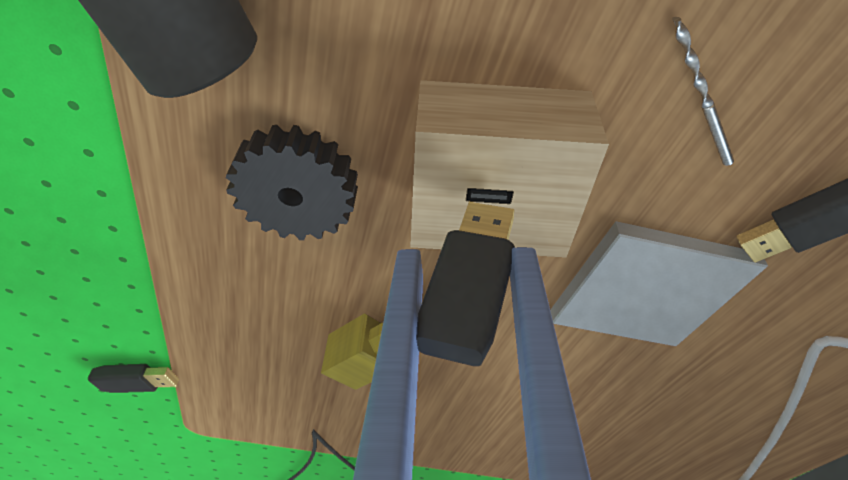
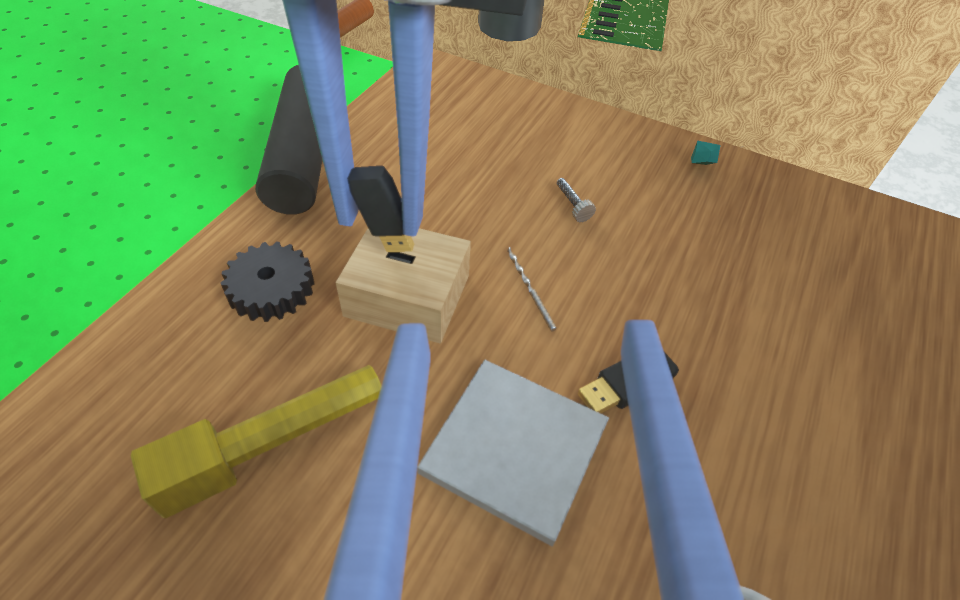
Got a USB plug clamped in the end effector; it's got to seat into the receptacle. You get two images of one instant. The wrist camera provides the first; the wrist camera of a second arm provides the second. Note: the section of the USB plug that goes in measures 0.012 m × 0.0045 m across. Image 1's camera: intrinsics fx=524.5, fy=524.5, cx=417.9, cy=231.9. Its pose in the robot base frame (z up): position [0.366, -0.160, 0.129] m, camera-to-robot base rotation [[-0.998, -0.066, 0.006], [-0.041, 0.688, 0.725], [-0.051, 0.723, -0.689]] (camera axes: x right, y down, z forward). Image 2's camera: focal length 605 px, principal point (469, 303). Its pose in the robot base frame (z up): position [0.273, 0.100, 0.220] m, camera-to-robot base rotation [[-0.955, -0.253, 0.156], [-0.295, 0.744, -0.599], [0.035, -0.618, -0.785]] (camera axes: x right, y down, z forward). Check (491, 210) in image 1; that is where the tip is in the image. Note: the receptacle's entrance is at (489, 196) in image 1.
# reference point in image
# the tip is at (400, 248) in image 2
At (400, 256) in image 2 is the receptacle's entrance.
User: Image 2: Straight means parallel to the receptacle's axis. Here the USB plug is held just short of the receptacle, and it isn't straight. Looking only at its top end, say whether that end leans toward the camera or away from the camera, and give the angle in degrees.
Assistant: Away from the camera, 2°

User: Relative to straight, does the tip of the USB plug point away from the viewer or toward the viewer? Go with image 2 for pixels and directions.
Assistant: toward

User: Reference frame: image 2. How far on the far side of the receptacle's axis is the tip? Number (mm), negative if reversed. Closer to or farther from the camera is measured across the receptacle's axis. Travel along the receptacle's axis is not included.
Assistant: 0

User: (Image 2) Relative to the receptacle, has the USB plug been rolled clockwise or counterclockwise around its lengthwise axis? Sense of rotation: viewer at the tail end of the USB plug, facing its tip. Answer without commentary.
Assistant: counterclockwise

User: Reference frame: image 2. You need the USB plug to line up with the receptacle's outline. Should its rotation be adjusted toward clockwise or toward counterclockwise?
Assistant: It should be adjusted toward clockwise.

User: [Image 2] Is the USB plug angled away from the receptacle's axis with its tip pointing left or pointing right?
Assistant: right

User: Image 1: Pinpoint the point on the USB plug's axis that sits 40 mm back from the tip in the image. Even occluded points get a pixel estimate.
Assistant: (451, 342)

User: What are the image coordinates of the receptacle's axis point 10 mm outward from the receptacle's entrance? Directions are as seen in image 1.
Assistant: (491, 222)

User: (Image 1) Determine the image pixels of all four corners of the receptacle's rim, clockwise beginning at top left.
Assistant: (467, 187), (514, 190), (511, 204), (465, 201)

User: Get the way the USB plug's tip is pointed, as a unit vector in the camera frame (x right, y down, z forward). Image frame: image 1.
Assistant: [0.30, -0.73, 0.61]

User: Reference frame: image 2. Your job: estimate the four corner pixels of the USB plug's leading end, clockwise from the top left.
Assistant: (389, 244), (414, 244), (412, 251), (386, 252)

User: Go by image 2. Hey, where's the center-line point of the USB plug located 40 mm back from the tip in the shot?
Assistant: (367, 177)

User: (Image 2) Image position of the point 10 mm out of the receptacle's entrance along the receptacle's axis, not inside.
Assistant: (399, 240)

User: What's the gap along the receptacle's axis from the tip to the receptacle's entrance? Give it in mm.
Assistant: 6 mm

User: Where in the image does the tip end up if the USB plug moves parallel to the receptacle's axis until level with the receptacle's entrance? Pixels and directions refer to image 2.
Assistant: (401, 257)

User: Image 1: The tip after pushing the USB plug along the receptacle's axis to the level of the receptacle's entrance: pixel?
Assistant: (490, 196)
